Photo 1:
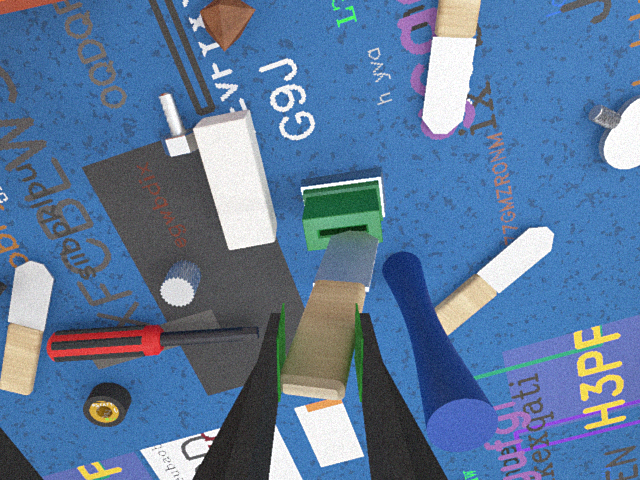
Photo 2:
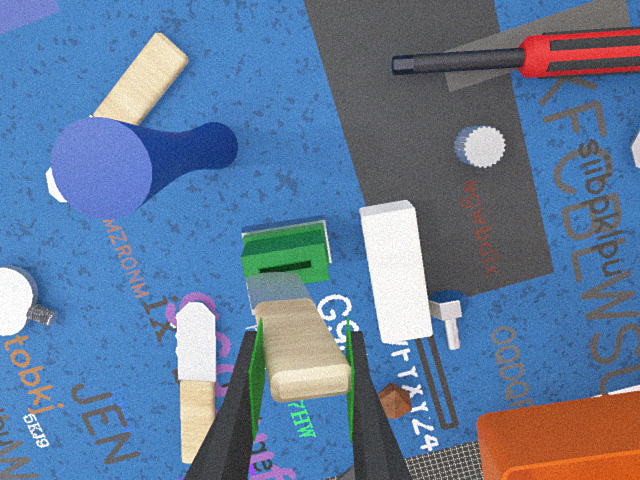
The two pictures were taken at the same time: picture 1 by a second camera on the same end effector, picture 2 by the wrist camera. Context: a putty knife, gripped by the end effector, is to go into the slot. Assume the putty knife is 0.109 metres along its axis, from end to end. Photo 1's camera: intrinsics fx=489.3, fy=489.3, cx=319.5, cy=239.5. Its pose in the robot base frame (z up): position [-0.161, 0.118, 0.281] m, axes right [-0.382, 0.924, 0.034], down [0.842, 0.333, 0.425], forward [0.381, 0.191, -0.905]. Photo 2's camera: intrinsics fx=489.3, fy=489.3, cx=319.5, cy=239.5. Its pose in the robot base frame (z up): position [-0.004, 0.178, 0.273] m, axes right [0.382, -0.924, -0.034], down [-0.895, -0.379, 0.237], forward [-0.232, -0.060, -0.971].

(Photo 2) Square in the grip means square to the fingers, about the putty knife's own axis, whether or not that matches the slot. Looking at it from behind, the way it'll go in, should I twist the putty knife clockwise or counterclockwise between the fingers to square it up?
clockwise
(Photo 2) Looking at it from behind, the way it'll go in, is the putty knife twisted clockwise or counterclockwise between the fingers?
counterclockwise
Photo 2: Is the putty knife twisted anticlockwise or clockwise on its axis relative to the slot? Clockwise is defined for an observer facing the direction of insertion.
clockwise
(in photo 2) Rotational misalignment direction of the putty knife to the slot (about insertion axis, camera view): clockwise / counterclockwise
clockwise
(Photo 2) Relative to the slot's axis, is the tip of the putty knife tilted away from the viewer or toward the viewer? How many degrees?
3.1° away
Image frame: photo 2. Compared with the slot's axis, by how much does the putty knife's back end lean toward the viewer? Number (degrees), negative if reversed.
3.1
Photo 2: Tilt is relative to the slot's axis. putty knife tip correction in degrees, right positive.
8.2
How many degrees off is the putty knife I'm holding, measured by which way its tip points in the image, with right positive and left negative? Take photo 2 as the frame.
-8.2°
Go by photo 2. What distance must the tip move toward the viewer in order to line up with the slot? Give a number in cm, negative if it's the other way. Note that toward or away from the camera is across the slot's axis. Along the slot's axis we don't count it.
0.2
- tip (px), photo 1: [356, 232]
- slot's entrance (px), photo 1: [342, 231]
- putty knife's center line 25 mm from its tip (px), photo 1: [349, 256]
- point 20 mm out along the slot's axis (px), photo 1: [342, 249]
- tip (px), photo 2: [270, 273]
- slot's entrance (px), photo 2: [285, 268]
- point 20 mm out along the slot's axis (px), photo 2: [284, 282]
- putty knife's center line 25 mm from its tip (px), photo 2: [276, 288]
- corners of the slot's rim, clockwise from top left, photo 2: [259, 269], [310, 261], [311, 267], [260, 276]
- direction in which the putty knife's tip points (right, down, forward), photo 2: [-0.20, -0.19, 0.96]
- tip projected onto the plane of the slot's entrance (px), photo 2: [270, 271]
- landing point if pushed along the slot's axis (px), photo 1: [356, 229]
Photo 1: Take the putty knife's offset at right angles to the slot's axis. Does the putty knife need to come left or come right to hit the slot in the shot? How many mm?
Left, 7 mm
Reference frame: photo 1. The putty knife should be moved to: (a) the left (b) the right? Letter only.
a
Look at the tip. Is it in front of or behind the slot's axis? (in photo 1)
in front
